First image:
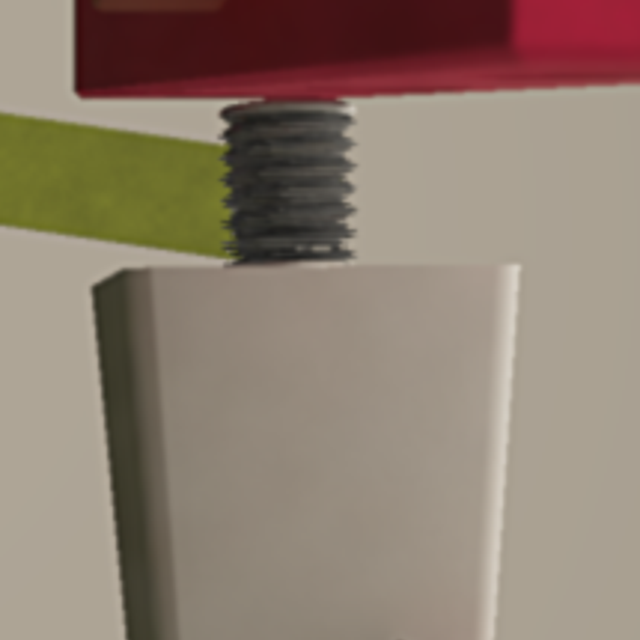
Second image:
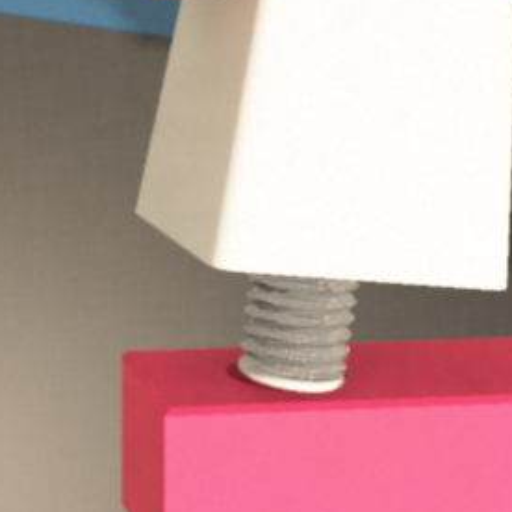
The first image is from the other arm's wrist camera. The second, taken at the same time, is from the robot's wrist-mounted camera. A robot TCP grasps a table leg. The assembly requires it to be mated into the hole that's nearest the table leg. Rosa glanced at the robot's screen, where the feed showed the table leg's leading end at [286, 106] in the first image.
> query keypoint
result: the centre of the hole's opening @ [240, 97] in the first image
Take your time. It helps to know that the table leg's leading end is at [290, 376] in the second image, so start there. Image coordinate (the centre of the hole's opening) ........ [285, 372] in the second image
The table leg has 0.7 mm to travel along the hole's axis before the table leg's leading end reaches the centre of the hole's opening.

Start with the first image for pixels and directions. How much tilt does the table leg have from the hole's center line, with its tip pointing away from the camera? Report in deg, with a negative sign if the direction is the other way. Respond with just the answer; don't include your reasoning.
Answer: 6
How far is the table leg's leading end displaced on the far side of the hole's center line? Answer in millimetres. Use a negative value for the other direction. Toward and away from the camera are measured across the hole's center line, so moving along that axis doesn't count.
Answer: 1
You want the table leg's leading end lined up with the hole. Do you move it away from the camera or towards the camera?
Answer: Towards
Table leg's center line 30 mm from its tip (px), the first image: [295, 524]
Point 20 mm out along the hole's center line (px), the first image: [237, 374]
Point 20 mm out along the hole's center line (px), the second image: [289, 164]
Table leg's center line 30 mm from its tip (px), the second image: [333, 54]
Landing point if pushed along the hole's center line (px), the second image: [290, 383]
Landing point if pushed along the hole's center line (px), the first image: [286, 97]
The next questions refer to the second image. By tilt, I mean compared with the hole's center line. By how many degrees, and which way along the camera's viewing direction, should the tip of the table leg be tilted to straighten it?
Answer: 2° away from the camera
